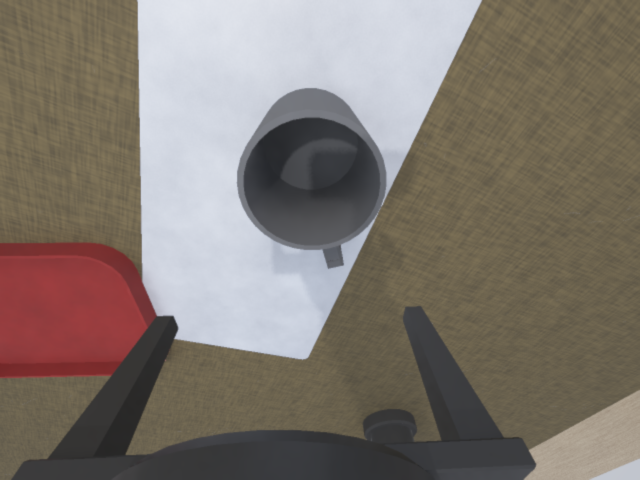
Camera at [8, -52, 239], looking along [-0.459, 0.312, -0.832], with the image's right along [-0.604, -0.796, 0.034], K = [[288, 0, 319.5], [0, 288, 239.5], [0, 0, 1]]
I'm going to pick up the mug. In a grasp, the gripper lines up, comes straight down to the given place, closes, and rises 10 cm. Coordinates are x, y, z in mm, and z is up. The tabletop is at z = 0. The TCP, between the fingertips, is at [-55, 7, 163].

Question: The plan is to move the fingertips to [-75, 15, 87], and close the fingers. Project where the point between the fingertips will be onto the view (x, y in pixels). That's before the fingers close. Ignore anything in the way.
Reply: [308, 246]

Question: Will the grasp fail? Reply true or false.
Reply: true

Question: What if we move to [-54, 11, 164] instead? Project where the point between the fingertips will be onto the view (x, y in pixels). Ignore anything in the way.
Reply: [280, 322]

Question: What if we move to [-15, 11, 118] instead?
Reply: [232, 197]

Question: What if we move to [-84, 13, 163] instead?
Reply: [324, 358]

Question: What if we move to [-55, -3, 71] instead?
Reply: [310, 197]
